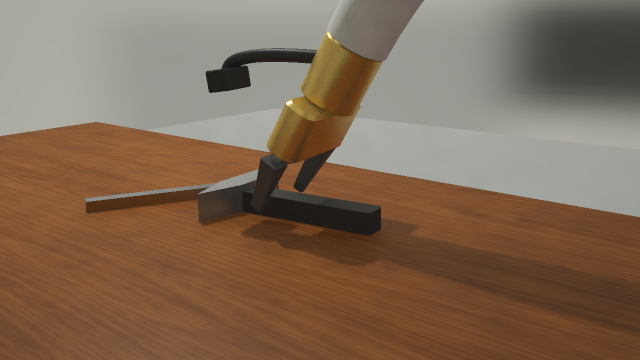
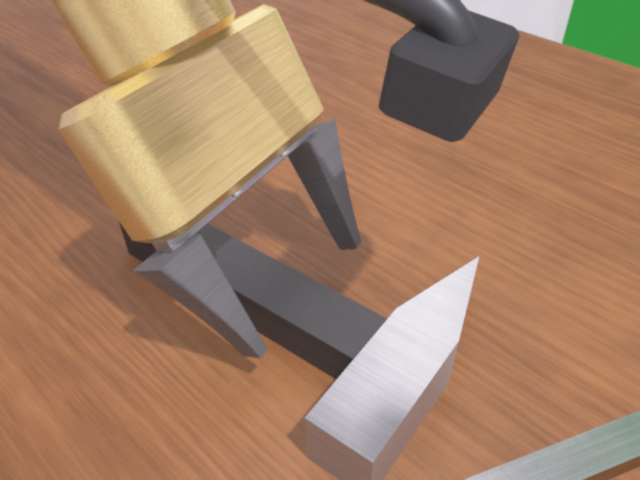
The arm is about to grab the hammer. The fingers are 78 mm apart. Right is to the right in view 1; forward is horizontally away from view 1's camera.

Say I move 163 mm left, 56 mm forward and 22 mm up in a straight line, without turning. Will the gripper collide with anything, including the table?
Yes
